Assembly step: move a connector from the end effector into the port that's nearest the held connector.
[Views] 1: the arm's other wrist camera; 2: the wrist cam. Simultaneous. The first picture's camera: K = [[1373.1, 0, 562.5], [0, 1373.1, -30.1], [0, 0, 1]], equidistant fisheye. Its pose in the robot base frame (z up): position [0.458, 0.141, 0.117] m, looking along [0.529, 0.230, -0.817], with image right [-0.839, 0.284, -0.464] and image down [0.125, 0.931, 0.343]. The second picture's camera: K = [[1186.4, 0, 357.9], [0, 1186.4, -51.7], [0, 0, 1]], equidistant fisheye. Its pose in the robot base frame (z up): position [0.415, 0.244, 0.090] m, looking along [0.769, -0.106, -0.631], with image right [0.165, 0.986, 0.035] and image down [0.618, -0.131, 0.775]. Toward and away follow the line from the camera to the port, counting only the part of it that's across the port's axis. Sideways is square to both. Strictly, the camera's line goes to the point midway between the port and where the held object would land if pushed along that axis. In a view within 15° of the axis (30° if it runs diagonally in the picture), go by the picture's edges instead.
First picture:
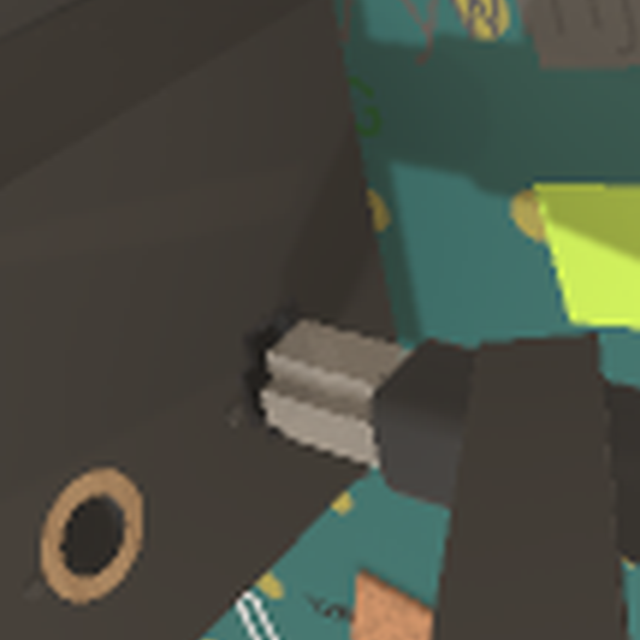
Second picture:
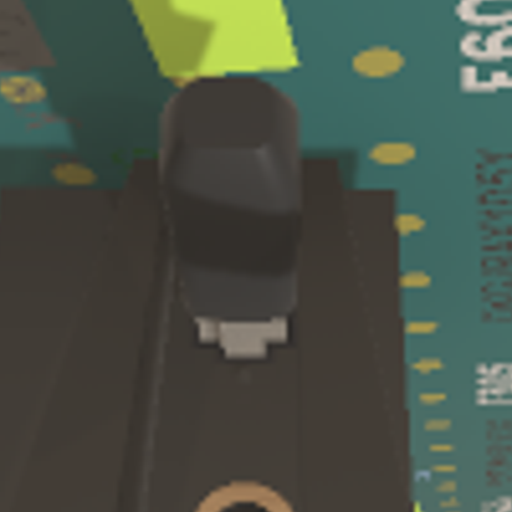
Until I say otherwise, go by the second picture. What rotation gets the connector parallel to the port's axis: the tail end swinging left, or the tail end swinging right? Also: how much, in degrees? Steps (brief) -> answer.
Leading end at [244, 318]
50 mm back along its center line: [229, 136]
If it were straight, that would be at [223, 135]
The difference has a component of 5.5 px right
At about 10.01 px/mm, that's 5.5 / 10.01 = 0.5 mm
Its tail end leans asin(0.5 / 50) = 1° that way, so its leading end points left
So: left, 1°
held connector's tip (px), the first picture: [293, 379]
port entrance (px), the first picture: [282, 368]
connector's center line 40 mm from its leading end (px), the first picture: [630, 473]
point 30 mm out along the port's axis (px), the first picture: [520, 435]
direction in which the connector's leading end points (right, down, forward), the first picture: [-0.88, -0.08, 0.47]
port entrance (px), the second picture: [245, 317]
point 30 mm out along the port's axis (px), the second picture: [234, 224]
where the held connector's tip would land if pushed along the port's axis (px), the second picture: [245, 324]
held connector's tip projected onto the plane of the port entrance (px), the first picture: [276, 374]
